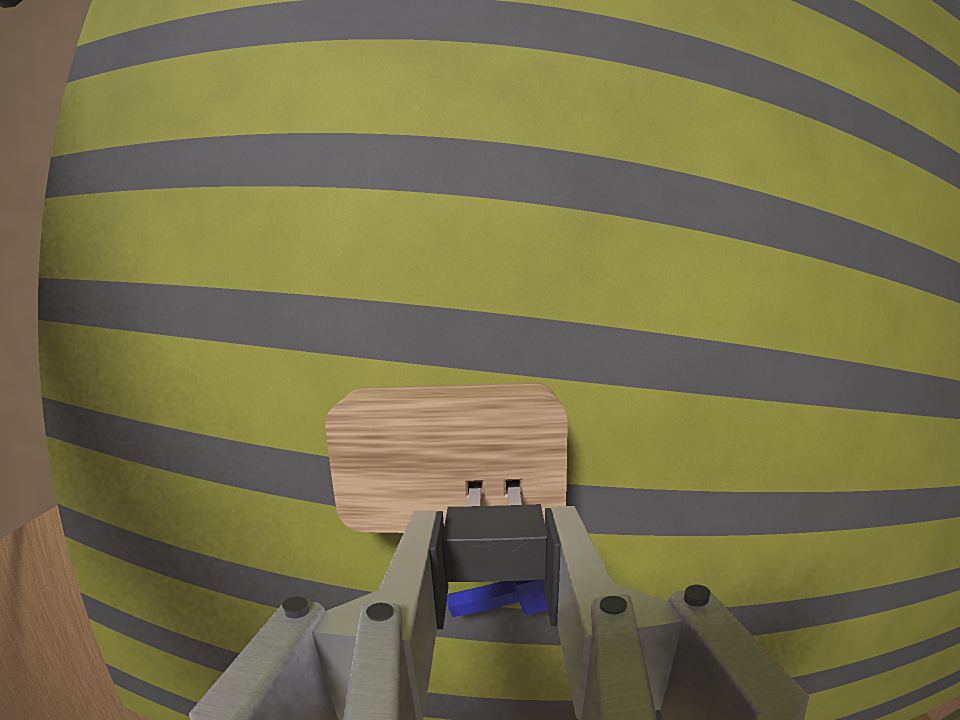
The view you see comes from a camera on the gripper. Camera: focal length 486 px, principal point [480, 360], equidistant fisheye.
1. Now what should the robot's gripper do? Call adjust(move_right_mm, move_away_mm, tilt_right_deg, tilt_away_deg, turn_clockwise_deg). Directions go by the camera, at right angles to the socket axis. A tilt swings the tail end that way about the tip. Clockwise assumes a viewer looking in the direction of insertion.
adjust(0.0, -0.9, 1, -2, 0)
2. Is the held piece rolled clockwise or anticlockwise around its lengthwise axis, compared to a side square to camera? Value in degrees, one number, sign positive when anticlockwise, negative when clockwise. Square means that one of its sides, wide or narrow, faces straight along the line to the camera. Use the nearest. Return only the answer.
+1
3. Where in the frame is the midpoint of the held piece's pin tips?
[494, 492]
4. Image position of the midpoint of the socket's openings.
[494, 488]
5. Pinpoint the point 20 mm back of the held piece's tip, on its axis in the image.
[494, 525]
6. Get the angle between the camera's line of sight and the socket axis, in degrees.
24
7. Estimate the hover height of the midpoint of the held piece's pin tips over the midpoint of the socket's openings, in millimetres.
1
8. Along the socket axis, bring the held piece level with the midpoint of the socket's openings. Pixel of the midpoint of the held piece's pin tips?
[494, 491]
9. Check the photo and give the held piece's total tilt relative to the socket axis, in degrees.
2
